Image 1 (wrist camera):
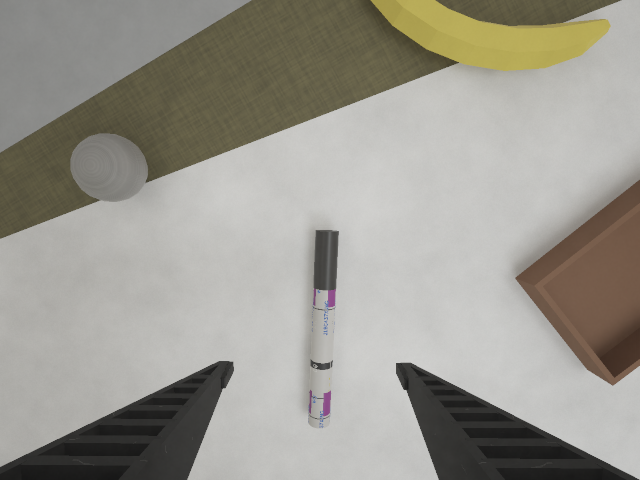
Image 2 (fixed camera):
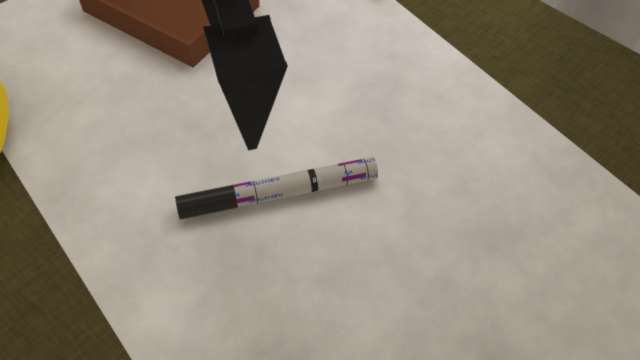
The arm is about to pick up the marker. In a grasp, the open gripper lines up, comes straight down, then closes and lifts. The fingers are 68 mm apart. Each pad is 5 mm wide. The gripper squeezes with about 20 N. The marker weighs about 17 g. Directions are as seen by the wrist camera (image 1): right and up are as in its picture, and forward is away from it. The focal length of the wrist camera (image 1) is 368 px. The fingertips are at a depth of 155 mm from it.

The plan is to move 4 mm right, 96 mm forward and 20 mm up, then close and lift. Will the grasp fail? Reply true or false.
true

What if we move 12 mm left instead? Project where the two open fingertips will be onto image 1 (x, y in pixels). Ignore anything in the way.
[204, 366] and [366, 367]

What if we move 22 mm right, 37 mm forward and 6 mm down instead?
[293, 354] and [424, 355]

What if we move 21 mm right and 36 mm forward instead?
[290, 342] and [422, 343]

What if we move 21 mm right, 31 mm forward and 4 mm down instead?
[289, 353] and [424, 355]

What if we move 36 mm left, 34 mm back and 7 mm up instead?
[101, 380] and [308, 382]

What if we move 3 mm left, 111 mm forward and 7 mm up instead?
[266, 303] and [360, 304]

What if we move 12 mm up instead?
[233, 337] and [395, 339]
